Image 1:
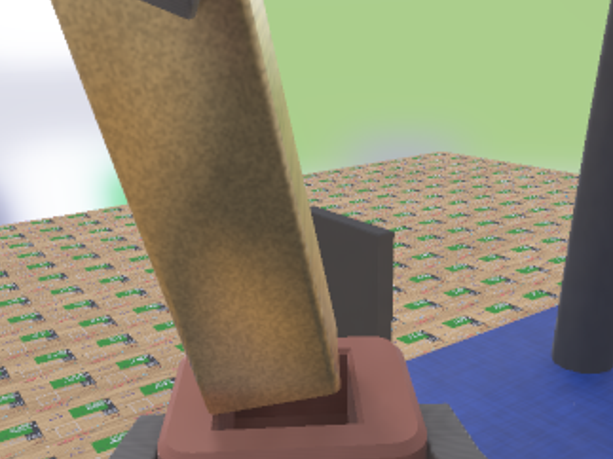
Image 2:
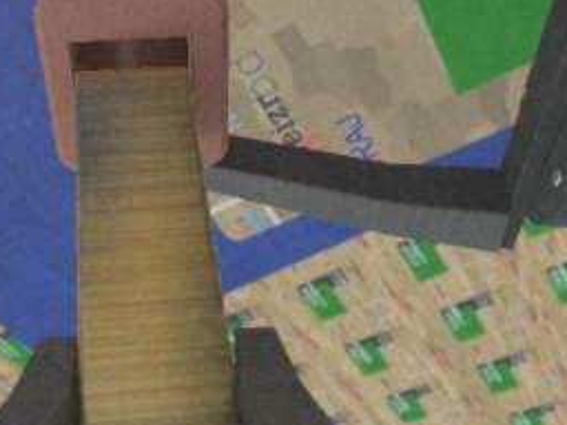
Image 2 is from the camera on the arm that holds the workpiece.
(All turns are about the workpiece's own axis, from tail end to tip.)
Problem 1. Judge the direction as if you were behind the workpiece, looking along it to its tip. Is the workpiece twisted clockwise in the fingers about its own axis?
yes

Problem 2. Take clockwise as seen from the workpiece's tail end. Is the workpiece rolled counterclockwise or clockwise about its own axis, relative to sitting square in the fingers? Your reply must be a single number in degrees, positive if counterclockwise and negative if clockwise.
-2

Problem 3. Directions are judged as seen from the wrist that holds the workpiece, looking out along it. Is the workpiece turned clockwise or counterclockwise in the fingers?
clockwise
